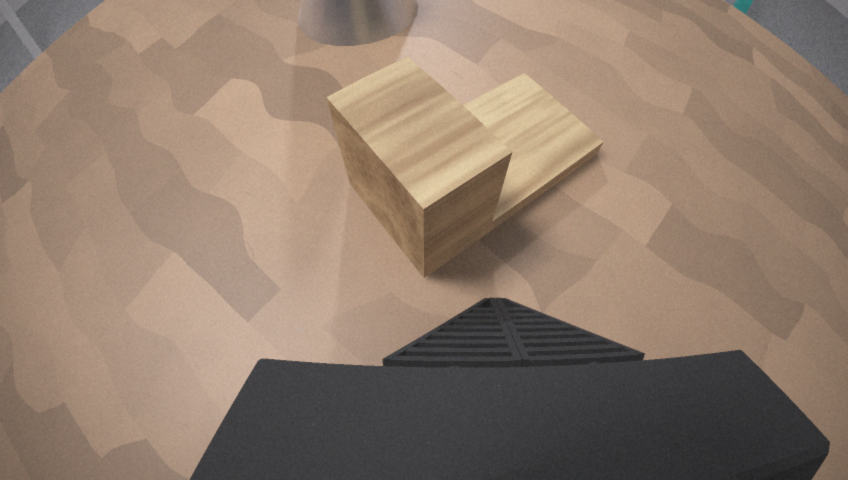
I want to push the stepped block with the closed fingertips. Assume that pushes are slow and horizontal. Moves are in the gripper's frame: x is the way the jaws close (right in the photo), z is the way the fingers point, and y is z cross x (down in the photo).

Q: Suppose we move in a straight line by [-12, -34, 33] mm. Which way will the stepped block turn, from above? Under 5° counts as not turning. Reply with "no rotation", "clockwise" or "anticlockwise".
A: no rotation
